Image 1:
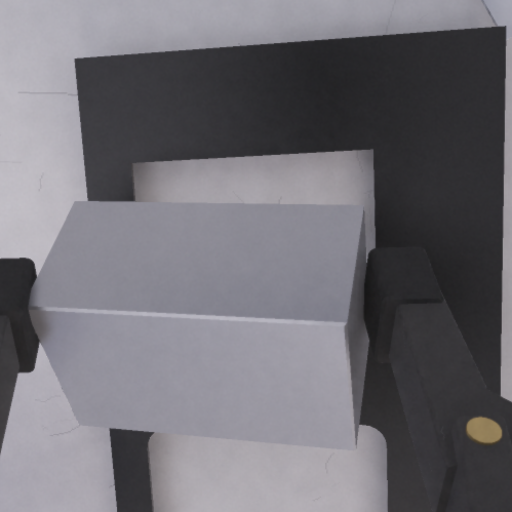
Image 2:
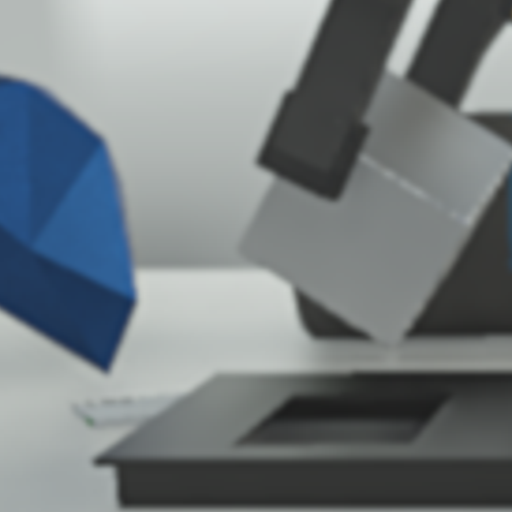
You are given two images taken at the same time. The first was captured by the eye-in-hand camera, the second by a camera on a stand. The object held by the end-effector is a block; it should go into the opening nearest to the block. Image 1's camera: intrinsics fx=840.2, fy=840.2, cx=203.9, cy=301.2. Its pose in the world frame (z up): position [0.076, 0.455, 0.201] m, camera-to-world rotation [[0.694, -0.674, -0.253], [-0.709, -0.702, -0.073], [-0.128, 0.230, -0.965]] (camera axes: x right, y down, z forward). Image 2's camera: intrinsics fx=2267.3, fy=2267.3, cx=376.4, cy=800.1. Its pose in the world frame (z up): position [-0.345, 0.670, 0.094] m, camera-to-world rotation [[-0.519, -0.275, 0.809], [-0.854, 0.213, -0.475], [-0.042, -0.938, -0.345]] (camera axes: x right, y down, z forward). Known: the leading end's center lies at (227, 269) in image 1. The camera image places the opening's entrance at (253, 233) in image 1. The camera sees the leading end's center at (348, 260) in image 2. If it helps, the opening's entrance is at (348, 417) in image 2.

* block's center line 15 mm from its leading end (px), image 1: (210, 326)
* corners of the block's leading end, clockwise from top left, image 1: (78, 201), (362, 205), (367, 333), (120, 319)
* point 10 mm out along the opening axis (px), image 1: (250, 240)
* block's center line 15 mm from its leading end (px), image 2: (384, 194)
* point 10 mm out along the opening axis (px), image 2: (345, 367)
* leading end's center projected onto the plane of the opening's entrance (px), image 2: (355, 420)
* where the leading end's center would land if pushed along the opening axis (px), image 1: (240, 242)
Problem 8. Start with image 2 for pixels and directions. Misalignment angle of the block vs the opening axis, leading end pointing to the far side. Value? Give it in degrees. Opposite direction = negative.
17
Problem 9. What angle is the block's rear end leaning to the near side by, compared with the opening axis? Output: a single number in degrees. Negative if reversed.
17
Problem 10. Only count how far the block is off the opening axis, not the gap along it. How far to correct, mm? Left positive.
1.4 mm
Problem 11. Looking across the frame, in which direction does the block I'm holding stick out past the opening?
To the right.
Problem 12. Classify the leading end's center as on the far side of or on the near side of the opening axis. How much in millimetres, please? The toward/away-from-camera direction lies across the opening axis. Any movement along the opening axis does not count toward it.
3.5 mm to the near side
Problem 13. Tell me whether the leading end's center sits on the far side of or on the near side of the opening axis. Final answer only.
near side
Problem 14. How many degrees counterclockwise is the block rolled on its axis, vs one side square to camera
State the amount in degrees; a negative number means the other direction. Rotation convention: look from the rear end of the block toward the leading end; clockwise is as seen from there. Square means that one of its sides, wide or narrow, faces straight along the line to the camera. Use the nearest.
-4
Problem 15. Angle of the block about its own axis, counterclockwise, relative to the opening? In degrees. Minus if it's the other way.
0
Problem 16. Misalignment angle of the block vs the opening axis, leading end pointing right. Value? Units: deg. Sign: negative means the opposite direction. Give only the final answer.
-30
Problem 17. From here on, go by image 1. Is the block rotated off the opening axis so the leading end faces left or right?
right
